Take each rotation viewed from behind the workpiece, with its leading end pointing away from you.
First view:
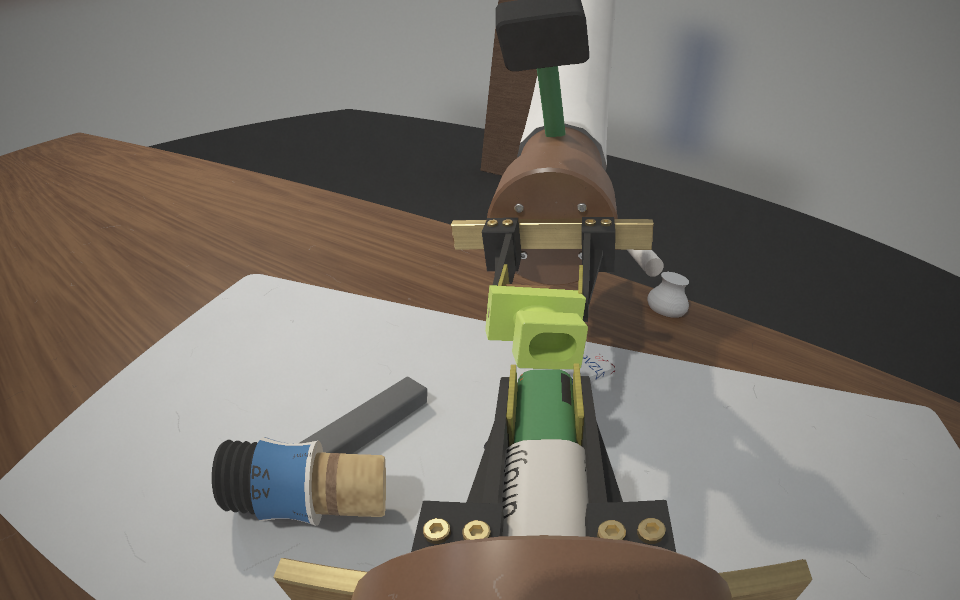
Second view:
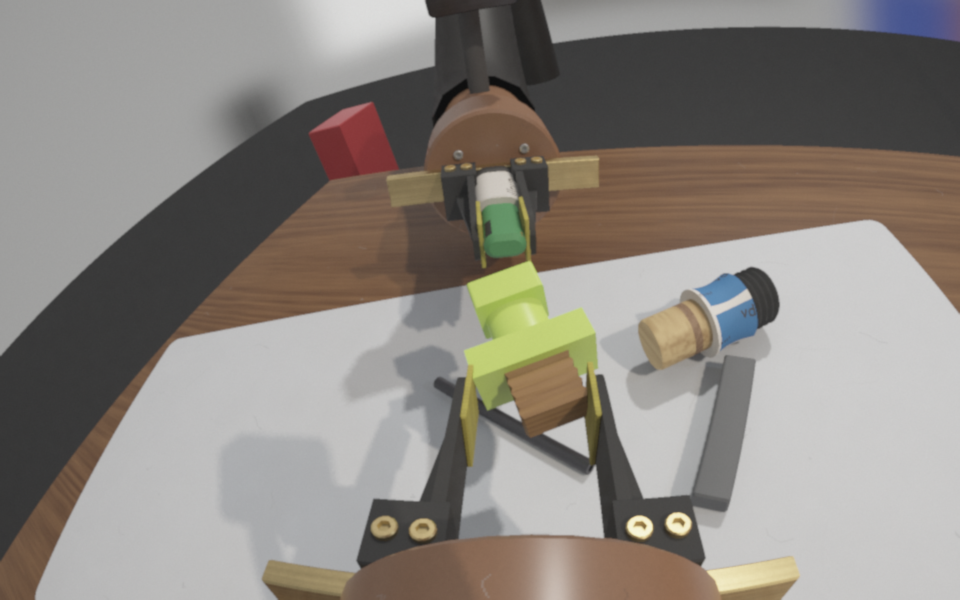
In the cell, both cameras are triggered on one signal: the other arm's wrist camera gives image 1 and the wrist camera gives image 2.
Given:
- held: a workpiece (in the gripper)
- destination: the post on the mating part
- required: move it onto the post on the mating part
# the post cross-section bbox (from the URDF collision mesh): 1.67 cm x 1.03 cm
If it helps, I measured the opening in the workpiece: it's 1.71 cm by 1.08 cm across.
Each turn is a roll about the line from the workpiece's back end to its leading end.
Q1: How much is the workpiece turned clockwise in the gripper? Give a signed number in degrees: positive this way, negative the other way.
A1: -8
